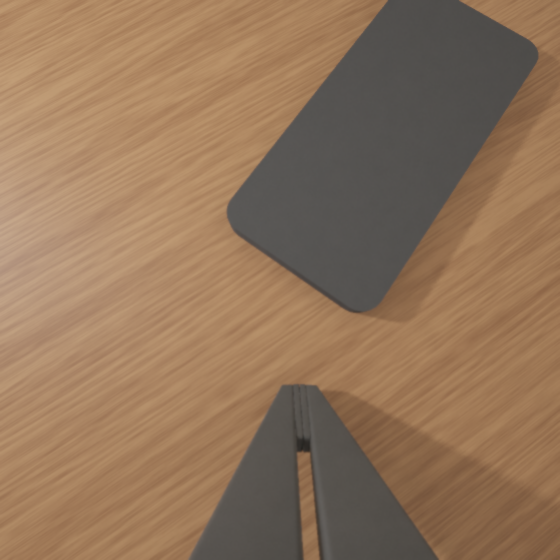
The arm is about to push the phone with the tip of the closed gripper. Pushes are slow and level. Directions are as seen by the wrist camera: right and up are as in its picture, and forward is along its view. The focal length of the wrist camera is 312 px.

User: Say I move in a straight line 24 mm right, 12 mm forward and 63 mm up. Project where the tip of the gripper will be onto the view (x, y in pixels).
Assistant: (351, 241)

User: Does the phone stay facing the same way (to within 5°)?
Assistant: Yes.
